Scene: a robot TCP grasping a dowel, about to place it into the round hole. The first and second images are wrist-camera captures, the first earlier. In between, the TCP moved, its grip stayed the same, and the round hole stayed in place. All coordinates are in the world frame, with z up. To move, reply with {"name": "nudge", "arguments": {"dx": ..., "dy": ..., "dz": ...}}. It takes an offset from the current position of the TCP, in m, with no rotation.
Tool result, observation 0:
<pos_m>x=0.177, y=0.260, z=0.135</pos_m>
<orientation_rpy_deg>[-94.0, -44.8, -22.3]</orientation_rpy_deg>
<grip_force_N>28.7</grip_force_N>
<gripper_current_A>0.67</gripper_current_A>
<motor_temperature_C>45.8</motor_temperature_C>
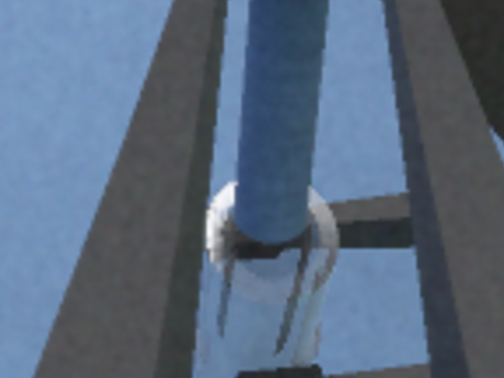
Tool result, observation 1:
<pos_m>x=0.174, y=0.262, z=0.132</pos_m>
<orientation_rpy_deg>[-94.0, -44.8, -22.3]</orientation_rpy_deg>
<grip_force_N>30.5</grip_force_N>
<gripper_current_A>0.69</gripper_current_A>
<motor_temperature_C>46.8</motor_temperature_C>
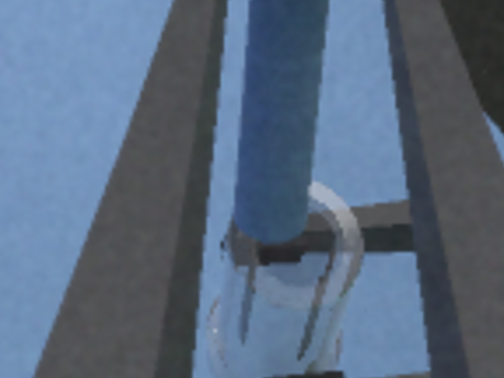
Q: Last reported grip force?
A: 30.5 N
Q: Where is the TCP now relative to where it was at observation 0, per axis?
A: x=-0.003, y=0.002, z=-0.003
